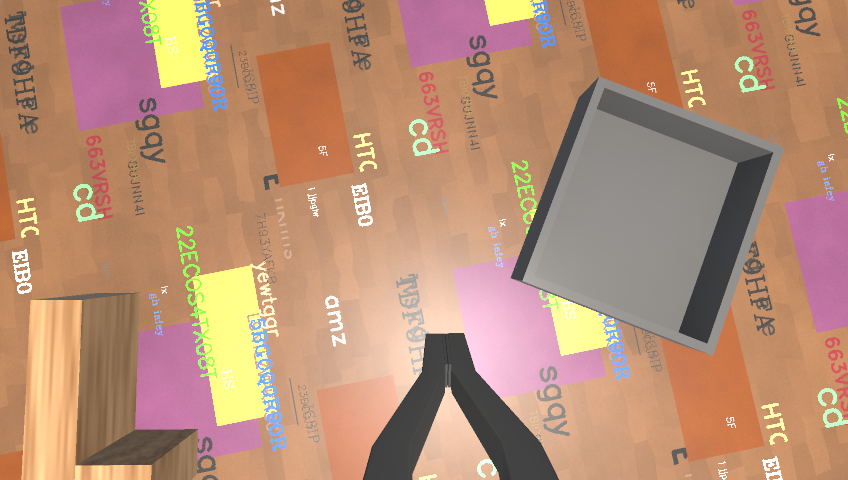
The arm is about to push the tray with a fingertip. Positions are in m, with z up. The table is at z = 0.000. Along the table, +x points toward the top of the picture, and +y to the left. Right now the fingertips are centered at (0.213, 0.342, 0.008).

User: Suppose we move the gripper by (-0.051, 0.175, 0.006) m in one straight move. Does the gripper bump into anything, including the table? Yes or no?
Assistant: Yes

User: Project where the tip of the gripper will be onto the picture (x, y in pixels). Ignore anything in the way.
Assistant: (52, 464)

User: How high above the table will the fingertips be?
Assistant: 0.014 m

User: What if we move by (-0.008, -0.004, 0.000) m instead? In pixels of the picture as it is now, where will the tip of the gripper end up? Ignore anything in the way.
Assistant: (453, 360)

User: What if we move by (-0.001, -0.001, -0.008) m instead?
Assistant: (445, 343)

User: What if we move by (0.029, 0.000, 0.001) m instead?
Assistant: (444, 282)
